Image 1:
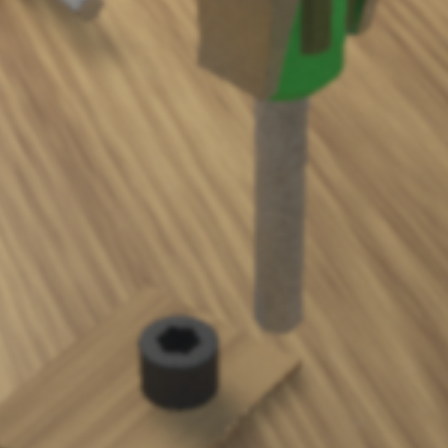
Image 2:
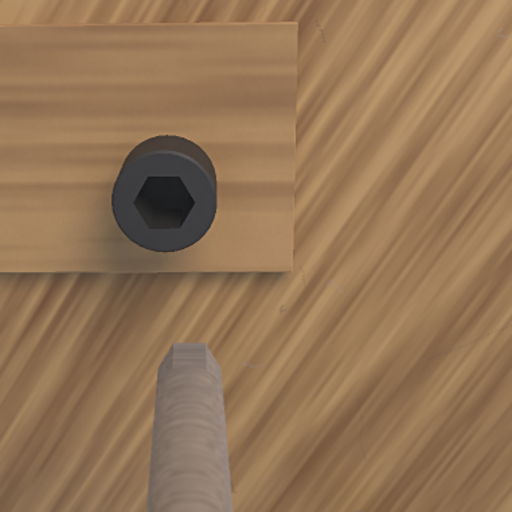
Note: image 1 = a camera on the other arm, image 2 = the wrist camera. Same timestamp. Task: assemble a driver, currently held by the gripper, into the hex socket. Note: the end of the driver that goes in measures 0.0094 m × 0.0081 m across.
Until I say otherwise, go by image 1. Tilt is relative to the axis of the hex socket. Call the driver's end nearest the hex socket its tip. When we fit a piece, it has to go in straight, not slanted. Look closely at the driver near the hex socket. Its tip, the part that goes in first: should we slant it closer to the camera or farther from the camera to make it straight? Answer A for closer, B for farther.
B

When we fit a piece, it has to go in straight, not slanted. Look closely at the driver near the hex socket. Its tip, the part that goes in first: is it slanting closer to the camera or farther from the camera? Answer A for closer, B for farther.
A

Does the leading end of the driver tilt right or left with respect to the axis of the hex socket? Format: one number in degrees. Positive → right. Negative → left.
1

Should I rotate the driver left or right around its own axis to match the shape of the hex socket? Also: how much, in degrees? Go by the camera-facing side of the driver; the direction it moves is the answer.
1 degree right

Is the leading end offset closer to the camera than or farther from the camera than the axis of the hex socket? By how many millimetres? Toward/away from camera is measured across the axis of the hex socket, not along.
10 mm closer

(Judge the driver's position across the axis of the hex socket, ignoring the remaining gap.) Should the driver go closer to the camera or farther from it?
Farther
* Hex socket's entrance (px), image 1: (178, 340)
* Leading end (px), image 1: (278, 322)
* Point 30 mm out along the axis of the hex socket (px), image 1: (175, 222)
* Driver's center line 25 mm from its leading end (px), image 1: (279, 214)
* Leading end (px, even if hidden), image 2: (189, 366)
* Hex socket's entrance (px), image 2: (164, 202)
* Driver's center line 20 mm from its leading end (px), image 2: (189, 433)
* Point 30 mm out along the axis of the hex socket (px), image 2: (151, 268)
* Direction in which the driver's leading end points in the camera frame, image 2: [0.00, -0.22, 0.97]
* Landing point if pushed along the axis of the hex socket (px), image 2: (191, 330)
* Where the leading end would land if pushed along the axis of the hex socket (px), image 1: (276, 372)

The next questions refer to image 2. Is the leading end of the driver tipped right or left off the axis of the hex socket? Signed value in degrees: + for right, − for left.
-1
